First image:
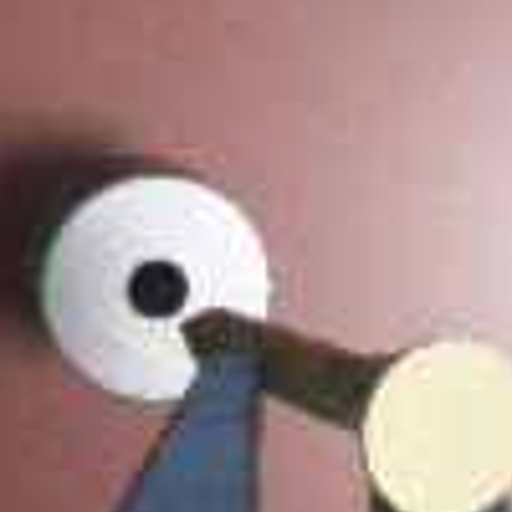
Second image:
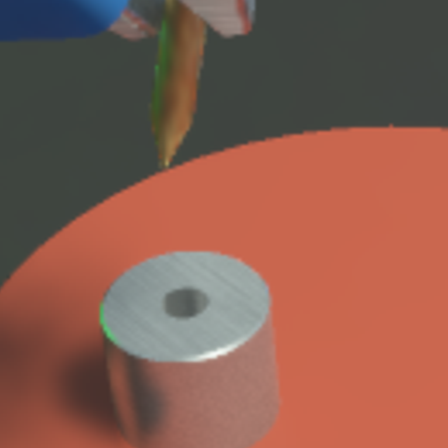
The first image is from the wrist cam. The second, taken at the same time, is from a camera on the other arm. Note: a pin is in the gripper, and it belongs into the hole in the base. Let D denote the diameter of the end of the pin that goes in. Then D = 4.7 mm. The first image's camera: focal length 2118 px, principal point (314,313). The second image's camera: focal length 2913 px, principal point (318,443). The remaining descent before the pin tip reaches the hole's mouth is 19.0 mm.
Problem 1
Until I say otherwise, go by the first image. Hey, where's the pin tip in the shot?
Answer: (182,324)
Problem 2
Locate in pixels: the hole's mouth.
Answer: (158,289)
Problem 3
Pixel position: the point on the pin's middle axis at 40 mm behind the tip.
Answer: (424,420)
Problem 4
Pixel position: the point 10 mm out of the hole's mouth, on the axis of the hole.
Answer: (174,309)
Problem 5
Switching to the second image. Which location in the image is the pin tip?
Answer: (164,165)
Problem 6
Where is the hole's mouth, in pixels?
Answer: (184,303)
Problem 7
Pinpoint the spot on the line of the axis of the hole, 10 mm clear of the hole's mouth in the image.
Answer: (176,233)
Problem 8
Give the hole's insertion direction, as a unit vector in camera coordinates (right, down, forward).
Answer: [0.06, 0.73, 0.68]
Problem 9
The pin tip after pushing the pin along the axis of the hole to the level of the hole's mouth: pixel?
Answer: (180,300)
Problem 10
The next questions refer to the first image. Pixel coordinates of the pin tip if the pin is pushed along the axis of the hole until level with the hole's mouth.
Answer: (150,285)
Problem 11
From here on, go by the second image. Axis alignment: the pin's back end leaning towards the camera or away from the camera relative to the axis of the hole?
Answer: Towards
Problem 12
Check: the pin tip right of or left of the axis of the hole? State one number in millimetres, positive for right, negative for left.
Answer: 0
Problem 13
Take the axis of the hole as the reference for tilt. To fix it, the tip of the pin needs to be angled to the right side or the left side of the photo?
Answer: It needs to be angled to the right side.
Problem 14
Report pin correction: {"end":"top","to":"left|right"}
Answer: {"end":"top","to":"left"}
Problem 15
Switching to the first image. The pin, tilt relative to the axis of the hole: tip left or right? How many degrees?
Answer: Left, 12 degrees
